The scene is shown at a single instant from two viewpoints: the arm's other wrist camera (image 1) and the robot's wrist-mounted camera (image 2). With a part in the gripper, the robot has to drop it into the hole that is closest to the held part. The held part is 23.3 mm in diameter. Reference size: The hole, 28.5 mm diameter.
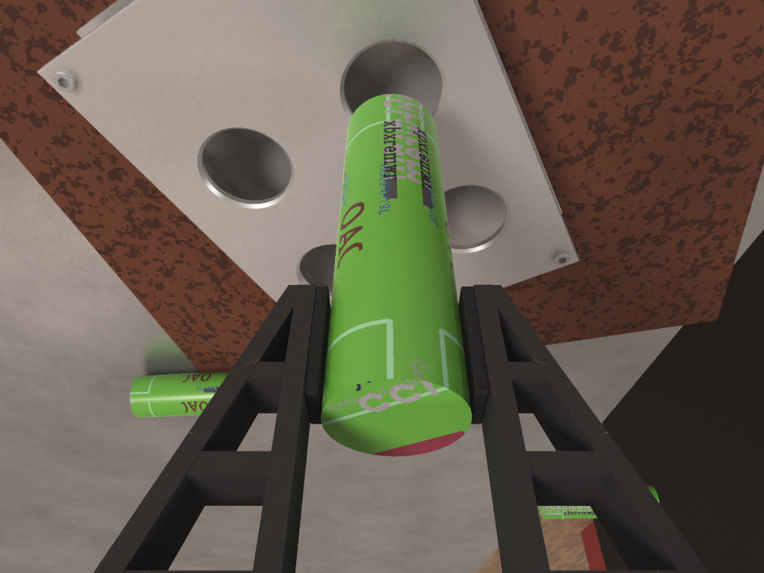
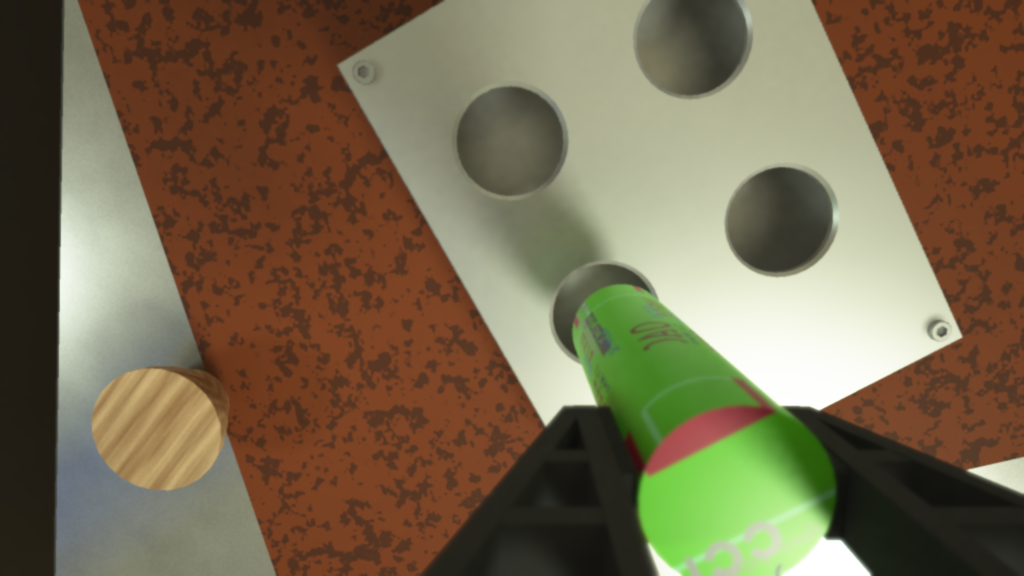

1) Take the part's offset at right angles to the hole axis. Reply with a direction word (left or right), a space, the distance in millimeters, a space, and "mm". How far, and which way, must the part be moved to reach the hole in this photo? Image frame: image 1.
right 1 mm

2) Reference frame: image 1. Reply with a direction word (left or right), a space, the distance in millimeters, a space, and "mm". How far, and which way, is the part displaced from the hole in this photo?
left 1 mm

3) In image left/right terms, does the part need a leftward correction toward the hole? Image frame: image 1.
No

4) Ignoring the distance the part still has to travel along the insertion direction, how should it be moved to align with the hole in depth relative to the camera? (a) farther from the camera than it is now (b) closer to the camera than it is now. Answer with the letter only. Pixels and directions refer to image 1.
b

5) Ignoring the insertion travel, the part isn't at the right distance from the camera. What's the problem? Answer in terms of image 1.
It's too far from the camera.
